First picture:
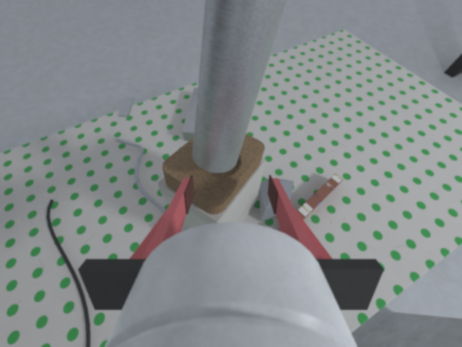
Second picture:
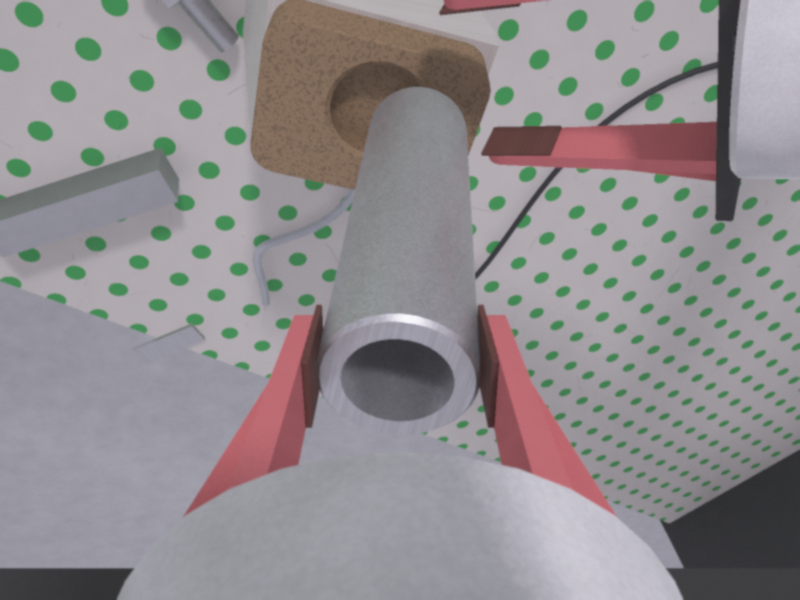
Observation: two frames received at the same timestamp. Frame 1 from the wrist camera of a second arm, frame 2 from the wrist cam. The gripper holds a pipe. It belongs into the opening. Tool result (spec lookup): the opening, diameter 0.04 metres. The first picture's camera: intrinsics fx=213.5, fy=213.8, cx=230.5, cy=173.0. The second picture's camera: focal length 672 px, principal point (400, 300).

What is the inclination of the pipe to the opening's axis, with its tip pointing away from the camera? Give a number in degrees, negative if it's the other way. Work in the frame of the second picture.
5

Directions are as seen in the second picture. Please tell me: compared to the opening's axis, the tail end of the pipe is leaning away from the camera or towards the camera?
towards

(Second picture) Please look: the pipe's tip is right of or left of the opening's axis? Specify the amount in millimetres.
right, 15.6 mm

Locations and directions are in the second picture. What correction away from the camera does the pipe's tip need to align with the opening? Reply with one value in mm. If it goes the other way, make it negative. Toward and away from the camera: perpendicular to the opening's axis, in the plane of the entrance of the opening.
1.5

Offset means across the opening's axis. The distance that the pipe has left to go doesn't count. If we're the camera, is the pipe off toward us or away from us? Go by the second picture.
toward us

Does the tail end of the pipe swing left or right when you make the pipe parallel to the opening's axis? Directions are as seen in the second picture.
right

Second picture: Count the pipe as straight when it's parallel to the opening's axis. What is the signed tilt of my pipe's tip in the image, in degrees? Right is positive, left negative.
3°
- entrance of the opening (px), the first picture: (219, 159)
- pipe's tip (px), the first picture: (215, 155)
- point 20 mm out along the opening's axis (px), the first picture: (220, 143)
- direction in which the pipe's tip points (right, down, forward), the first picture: [-0.19, 0.64, 0.74]
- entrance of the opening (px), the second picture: (378, 113)
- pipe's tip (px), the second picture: (417, 135)
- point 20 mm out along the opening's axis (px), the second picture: (377, 138)
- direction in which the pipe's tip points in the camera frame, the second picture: [0.05, -0.61, 0.79]
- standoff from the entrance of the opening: 20.3 mm
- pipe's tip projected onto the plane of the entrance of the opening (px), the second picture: (416, 110)
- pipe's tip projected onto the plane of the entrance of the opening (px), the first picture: (214, 171)

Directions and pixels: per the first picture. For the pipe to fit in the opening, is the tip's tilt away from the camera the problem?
No

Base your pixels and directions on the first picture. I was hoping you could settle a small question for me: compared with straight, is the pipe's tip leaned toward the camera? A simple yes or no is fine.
Yes
